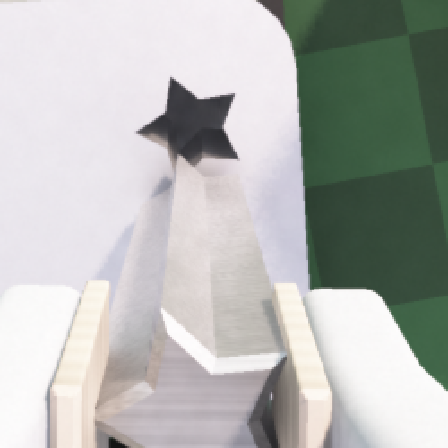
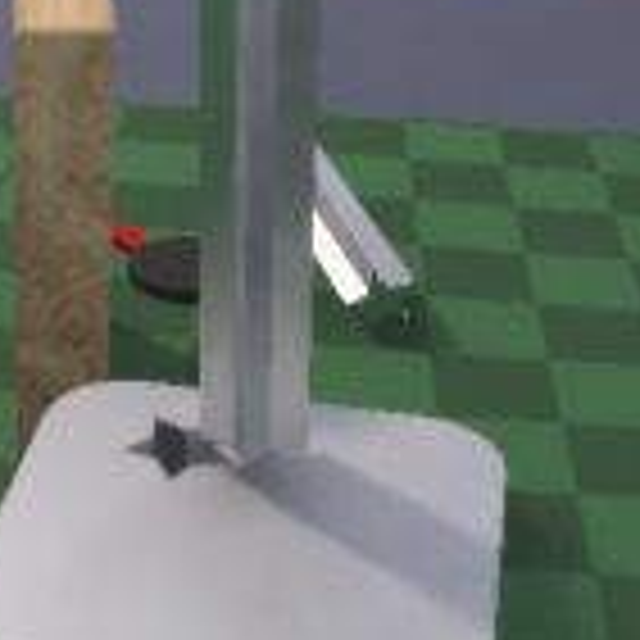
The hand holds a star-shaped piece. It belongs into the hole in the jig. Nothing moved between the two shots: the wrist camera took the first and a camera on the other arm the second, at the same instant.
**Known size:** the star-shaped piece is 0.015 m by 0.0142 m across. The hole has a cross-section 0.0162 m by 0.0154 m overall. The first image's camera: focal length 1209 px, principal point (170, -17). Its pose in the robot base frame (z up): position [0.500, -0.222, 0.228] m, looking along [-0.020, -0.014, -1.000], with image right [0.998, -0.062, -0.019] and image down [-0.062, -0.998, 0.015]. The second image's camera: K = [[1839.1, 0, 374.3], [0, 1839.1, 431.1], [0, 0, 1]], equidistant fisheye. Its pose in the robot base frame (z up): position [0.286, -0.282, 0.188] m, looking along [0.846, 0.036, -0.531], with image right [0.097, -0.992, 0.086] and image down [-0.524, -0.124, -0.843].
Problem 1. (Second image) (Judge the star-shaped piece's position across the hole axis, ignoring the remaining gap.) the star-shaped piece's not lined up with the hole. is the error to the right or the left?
to the right
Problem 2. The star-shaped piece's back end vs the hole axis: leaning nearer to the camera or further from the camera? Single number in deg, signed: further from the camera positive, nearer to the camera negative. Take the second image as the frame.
1
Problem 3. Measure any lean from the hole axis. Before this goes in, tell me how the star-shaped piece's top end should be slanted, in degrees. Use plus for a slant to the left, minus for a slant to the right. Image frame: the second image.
-3°
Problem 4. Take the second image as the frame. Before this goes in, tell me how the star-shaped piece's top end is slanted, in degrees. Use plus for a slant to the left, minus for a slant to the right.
+3°
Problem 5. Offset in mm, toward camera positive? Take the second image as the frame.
2 mm
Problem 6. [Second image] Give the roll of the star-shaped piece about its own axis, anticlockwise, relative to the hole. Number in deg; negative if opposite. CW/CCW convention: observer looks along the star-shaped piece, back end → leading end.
-4
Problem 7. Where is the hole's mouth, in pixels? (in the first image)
(191, 129)
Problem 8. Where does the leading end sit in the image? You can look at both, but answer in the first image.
(194, 204)
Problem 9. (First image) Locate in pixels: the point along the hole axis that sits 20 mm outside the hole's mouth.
(191, 149)
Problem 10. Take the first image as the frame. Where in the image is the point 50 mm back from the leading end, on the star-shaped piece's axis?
(195, 277)
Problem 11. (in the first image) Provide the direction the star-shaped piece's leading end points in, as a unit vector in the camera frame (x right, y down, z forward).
[0.02, 0.03, 1.00]
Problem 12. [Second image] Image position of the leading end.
(257, 439)
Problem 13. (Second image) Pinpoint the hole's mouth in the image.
(180, 447)
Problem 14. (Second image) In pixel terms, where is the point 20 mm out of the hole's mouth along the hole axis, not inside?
(185, 321)
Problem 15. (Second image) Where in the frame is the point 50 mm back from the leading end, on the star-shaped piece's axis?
(261, 99)
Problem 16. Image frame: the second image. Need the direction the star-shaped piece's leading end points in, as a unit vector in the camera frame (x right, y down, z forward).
[-0.04, 0.85, 0.53]
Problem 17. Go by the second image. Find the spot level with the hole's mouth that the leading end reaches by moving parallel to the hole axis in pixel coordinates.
(256, 457)
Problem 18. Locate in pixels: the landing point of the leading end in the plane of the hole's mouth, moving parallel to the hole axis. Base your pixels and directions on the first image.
(194, 200)
